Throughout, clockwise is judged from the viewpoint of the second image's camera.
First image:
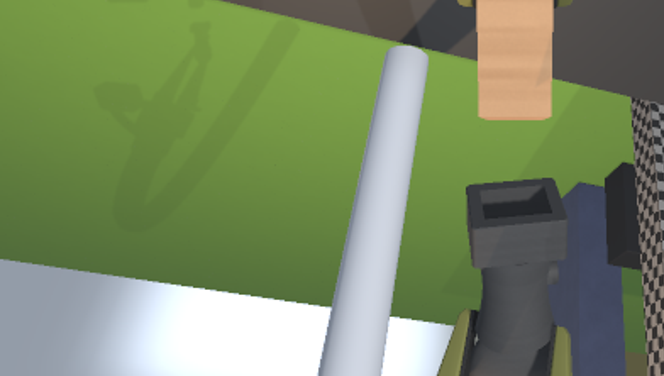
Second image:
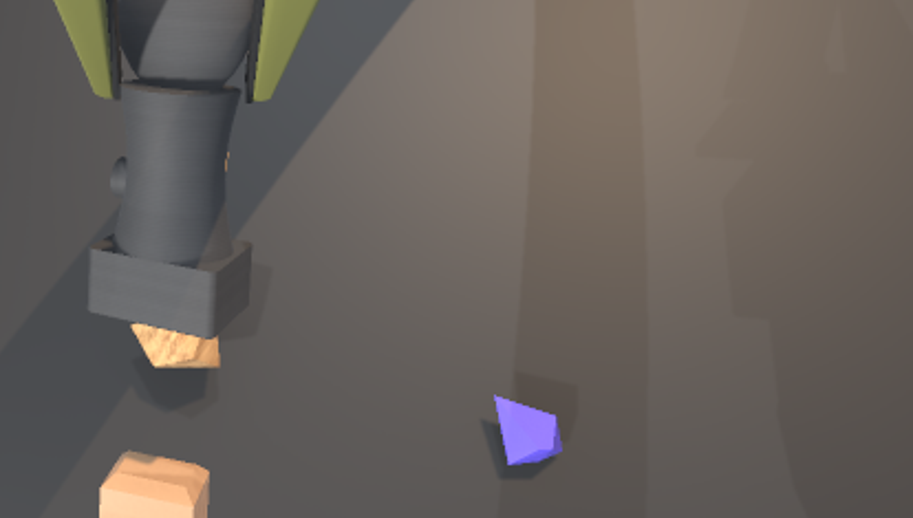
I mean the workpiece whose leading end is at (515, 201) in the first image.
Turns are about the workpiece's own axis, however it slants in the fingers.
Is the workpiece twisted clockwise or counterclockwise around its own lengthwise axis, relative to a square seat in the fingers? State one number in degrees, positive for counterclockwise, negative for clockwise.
-24
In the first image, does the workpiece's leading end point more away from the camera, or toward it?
Toward
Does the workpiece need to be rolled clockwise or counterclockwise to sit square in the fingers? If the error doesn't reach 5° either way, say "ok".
Counterclockwise
